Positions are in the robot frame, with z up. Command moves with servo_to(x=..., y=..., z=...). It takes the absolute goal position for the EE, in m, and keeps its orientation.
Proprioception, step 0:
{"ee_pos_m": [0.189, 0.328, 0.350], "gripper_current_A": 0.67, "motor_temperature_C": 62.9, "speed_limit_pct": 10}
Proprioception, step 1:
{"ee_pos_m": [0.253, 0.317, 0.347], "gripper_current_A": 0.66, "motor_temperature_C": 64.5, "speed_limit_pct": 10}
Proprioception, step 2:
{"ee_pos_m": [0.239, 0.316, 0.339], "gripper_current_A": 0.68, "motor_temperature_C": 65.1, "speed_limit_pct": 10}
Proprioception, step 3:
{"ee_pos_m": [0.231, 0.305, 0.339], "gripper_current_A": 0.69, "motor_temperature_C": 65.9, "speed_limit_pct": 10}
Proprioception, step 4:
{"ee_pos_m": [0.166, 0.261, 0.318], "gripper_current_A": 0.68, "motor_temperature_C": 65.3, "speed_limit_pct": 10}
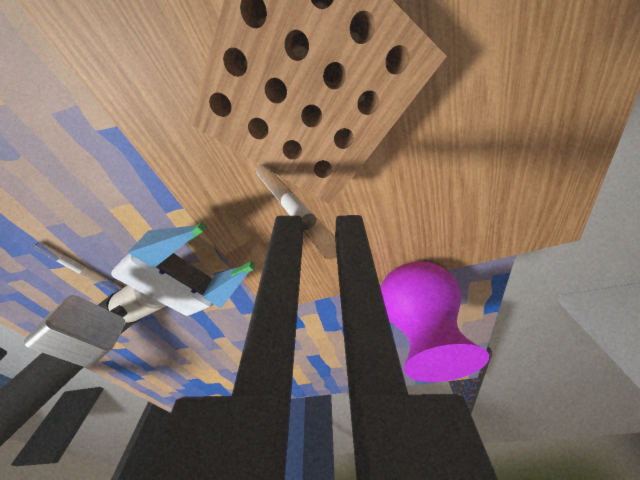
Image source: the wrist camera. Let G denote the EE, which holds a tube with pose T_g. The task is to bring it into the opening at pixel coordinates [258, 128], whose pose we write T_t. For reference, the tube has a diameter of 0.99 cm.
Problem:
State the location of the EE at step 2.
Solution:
[0.239, 0.316, 0.339]

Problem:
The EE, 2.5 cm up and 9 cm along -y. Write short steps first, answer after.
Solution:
Now at [0.166, 0.261, 0.318]
Move by [0.000, -0.090, 0.025]
x: 0.166 + 0.000 = 0.166
y: 0.261 - 0.090 = 0.171
z: 0.318 + 0.025 = 0.343
Answer: servo_to(x=0.166, y=0.171, z=0.343)
